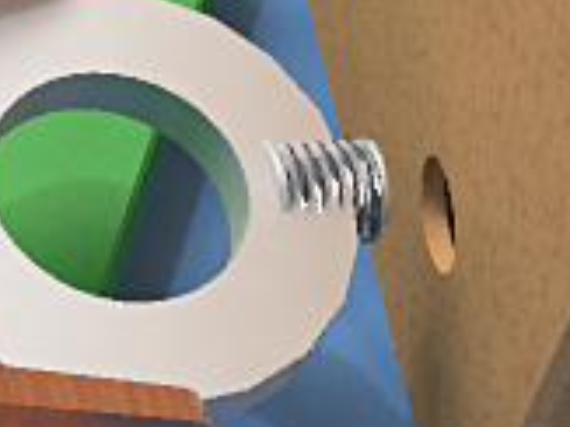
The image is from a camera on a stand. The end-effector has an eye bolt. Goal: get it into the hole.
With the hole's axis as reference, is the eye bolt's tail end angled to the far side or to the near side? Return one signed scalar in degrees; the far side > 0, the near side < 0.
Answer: -10
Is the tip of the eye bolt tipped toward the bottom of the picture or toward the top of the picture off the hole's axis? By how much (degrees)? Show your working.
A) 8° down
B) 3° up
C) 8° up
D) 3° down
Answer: Tip at (369, 190)
30 mm back along its center line: (52, 204)
If it were straight, that would be at (42, 224)
The difference has a component of 18.2 px toward the top of the picture
At about 11.23 px/mm, that's 18.2 / 11.23 = 1.6 mm
Its tail end leans asin(1.6 / 30) = 3° that way, so its tip points toward the bottom of the picture
Answer: D
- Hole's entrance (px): (437, 214)
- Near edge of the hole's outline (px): (453, 213)
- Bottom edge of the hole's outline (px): (444, 274)
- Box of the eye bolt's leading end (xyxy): [348, 138, 392, 243]
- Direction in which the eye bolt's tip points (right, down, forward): [0.98, -0.03, 0.22]
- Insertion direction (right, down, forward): [0.99, -0.10, 0.04]
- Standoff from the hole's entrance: 6.6 mm
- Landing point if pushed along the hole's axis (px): (440, 183)
